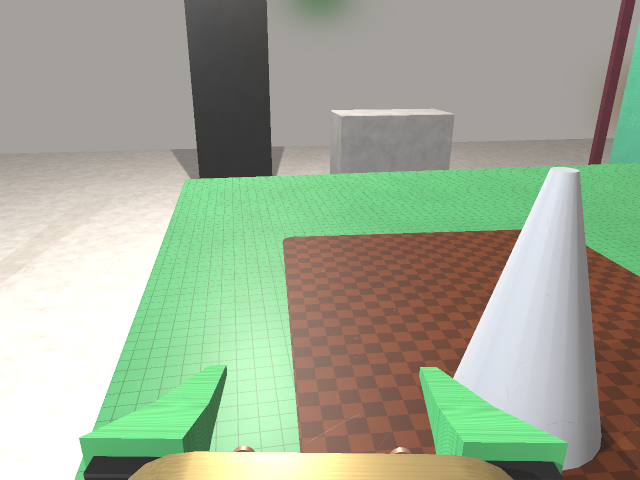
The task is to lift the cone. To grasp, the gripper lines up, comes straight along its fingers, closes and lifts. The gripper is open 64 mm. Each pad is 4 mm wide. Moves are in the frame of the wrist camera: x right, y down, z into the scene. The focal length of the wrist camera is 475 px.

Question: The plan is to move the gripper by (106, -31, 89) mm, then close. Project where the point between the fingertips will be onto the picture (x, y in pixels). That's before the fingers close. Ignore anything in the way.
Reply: (525, 262)

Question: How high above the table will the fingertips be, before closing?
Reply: 81 mm

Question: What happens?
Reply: It's held firmly, and lifts cleanly.
